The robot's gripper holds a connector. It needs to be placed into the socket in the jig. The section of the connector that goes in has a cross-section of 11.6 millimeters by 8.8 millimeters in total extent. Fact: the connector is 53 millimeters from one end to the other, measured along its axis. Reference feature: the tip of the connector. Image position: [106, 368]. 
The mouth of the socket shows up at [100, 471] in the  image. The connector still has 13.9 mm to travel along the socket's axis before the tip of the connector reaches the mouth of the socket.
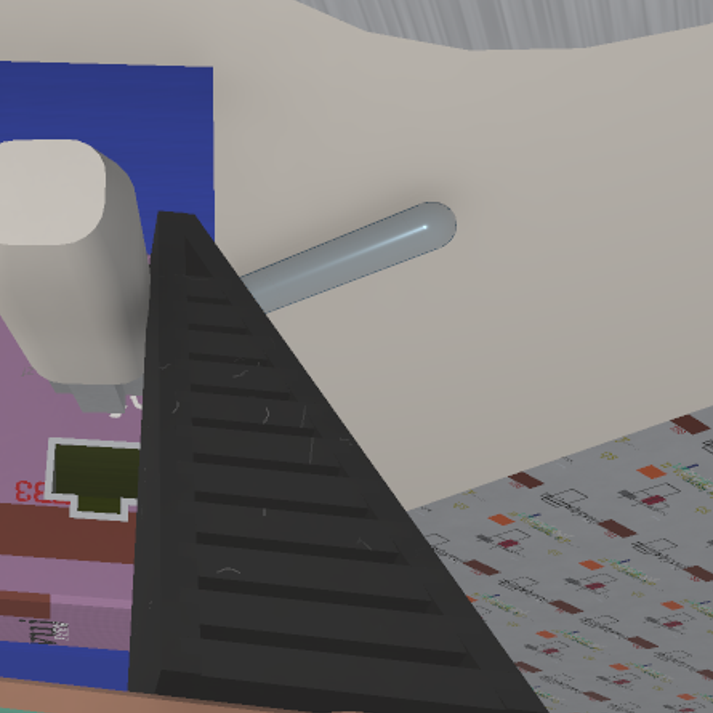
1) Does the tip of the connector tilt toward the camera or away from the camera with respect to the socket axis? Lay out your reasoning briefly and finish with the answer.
Tip at [106, 368]
50 mm back along its center line: [43, 206]
If it were straight, that would be at [123, 54]
The difference has a component of 133.3 px toward the camera
At about 9.12 px/mm, that's 133.3 / 9.12 = 14.6 mm
Its tail end leans asin(14.6 / 50) = 17° that way, so its tip points away from the camera
Final answer: Away
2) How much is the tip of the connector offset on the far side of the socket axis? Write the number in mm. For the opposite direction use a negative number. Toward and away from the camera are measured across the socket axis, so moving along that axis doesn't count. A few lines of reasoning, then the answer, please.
Tip at [106, 368], socket at [100, 471]
Gap along the axis ≈ 13.9 mm
Pushed straight in, it lands at [102, 424]
Its miss has a component of 46.7 px away from the camera
Scale that way ≈ 6.99 px/mm
Offset = 46.7 / 6.99 = 6.7 mm
Final answer: +6.7
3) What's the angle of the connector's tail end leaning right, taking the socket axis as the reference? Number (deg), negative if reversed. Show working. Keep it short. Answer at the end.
Tip at [106, 368]
50 mm back along its center line: [43, 206]
If it were straight, that would be at [123, 54]
The difference has a component of 69.4 px left
At about 12.36 px/mm, that's 69.4 / 12.36 = 5.6 mm
Its tail end leans asin(5.6 / 50) = 6° that way, so its tip points right
Final answer: -6
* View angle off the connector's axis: 16 deg
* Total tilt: 18 deg
